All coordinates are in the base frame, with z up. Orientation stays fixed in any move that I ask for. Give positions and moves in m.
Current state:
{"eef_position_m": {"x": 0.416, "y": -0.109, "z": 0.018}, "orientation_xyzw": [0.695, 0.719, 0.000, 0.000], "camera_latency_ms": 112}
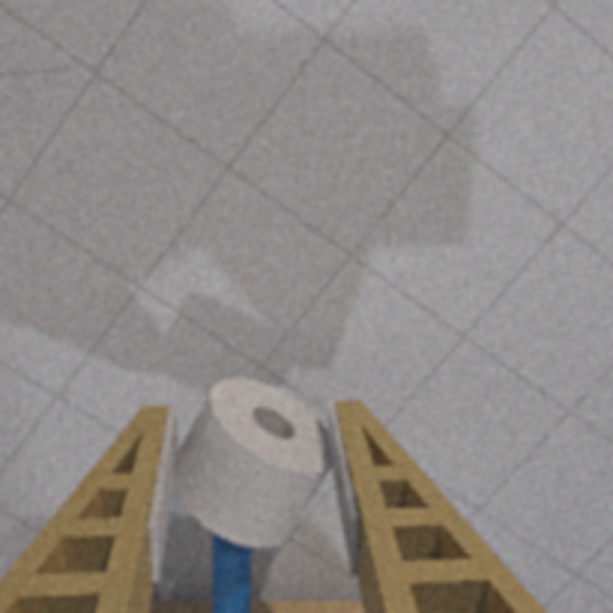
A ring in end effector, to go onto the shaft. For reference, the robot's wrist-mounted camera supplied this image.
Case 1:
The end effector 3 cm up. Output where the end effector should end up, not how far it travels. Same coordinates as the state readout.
{"x": 0.416, "y": -0.109, "z": 0.048}
